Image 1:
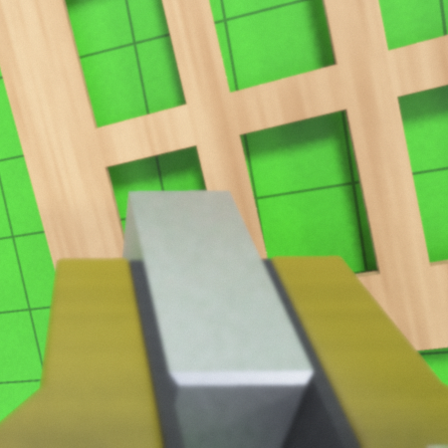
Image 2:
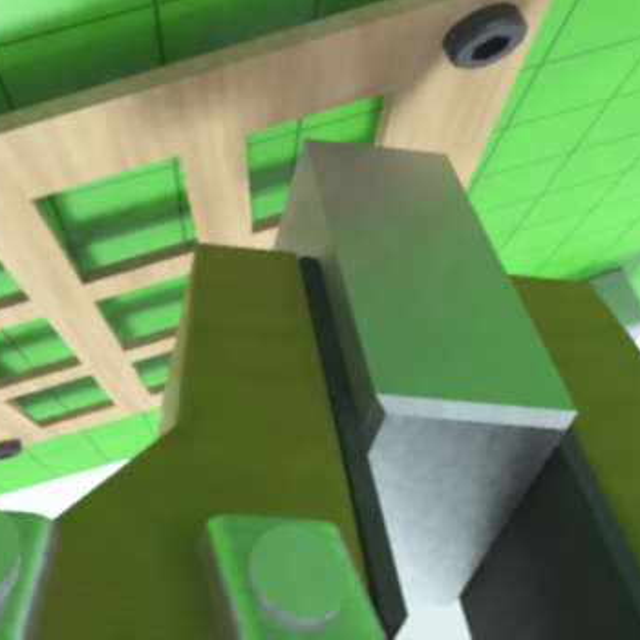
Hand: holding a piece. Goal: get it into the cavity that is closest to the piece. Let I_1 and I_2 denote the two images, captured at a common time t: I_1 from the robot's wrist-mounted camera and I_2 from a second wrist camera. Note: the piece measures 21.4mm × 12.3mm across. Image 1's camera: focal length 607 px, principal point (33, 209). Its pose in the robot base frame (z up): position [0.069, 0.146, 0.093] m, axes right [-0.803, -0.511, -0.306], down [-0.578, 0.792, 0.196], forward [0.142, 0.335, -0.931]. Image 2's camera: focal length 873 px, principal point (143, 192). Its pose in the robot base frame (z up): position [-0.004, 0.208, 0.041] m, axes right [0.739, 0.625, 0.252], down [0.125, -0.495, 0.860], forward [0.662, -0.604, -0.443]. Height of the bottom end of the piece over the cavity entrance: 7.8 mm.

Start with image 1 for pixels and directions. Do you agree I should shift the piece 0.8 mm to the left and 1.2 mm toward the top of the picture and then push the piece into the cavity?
Not yet. Tilt the piece's back end 16° to the left and 24° toward the top of the picture, pivoting on its leading end. Turn it 19° anticlockwise, as seen from its back end. Then make that move, and push it straight in.
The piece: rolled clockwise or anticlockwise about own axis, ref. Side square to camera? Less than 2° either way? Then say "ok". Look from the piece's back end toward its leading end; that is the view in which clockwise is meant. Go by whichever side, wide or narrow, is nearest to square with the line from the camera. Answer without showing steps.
Clockwise
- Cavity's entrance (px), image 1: (167, 231)
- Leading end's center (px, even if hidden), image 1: (167, 253)
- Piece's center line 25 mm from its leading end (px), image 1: (212, 415)
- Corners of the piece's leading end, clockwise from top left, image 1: (133, 192), (220, 192), (196, 306), (121, 307)
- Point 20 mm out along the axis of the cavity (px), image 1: (150, 271)
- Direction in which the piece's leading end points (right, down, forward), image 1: [0.00, -0.59, 0.81]
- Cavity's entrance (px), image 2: (315, 171)
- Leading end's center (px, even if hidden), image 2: (340, 238)
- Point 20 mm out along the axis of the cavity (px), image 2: (393, 367)
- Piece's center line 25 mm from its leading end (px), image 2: (407, 469)
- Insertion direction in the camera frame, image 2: [-0.25, -0.86, 0.44]
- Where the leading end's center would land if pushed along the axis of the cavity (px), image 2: (311, 166)
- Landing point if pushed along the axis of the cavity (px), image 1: (172, 239)
